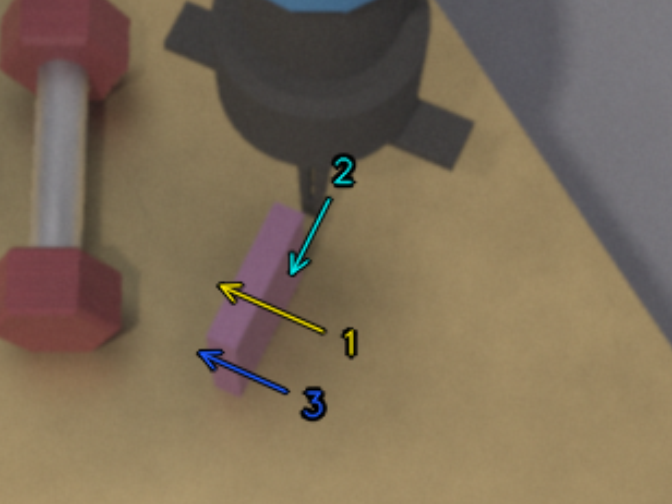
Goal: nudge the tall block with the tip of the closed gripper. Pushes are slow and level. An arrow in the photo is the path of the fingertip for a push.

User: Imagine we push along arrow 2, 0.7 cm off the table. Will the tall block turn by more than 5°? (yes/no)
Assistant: no
